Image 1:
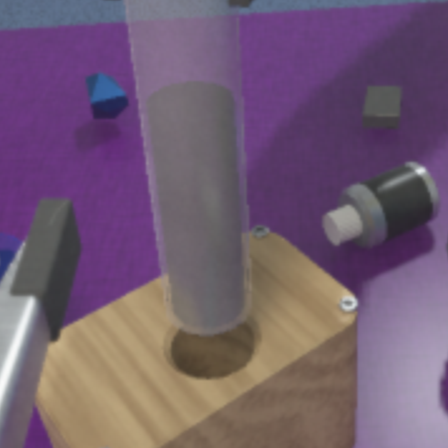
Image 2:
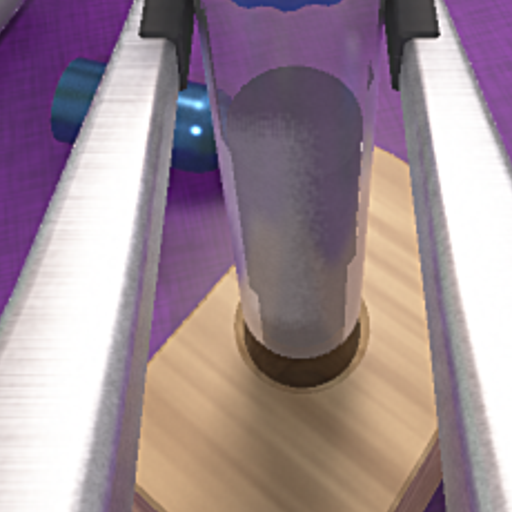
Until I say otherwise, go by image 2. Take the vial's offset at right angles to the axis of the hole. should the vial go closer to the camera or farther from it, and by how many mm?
farther from the camera, 1.0 mm
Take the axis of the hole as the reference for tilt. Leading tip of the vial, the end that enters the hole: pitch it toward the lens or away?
Toward the lens
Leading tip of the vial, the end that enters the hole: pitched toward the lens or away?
Away
